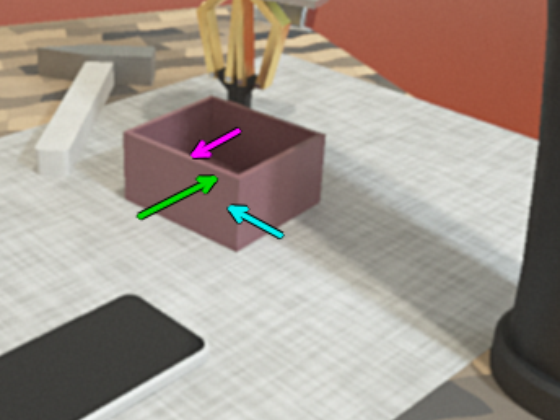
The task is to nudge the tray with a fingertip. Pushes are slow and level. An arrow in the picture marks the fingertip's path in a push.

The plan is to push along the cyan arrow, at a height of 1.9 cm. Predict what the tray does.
It slides, and turns clockwise by about 10° (seen from above).
